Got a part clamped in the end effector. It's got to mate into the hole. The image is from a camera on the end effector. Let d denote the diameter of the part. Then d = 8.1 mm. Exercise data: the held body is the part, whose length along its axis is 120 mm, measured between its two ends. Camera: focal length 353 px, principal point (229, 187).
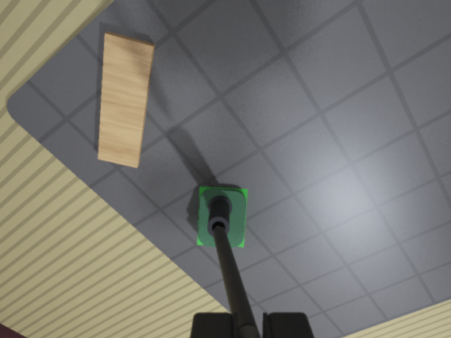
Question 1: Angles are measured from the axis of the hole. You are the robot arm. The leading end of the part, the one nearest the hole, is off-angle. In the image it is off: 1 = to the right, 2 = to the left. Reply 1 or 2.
2
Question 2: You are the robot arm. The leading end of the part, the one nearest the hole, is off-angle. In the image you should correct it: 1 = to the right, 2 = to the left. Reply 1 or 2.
1
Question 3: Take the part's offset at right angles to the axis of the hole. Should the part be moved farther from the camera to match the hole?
Yes
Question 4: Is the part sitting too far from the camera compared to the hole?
No
